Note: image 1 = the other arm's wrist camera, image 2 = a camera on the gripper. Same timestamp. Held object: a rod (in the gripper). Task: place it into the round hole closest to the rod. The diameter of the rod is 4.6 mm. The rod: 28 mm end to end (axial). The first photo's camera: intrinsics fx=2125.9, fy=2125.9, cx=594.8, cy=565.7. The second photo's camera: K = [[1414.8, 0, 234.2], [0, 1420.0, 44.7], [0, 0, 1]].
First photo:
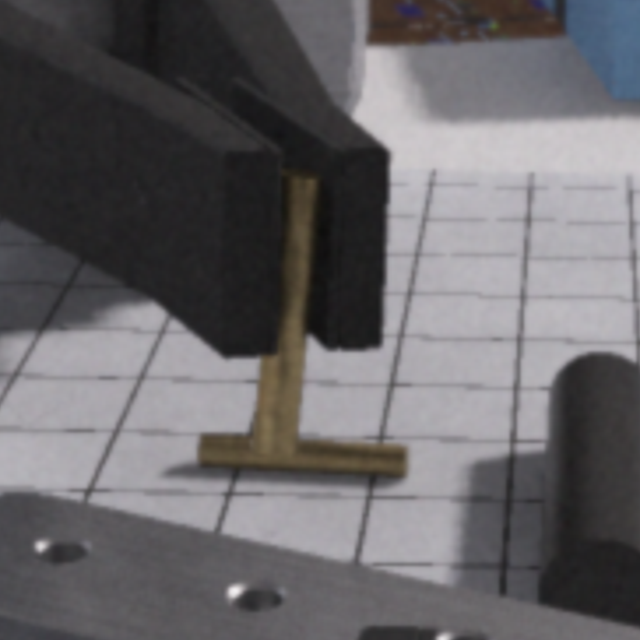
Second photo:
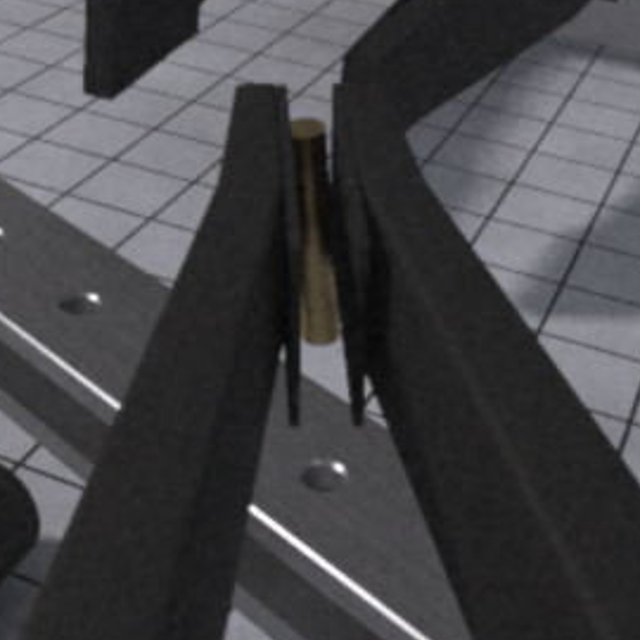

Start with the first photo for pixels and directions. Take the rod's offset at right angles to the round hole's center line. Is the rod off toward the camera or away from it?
toward
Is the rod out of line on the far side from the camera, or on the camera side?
On the camera side, 1.9 mm.
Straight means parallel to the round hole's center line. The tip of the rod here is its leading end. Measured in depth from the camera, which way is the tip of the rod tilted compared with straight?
Toward the camera
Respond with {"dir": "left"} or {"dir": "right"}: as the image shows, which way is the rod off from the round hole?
{"dir": "right"}
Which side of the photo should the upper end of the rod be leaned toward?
The left.
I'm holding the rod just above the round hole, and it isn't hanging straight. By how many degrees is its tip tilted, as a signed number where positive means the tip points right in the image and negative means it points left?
-8°
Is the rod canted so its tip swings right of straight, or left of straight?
Left
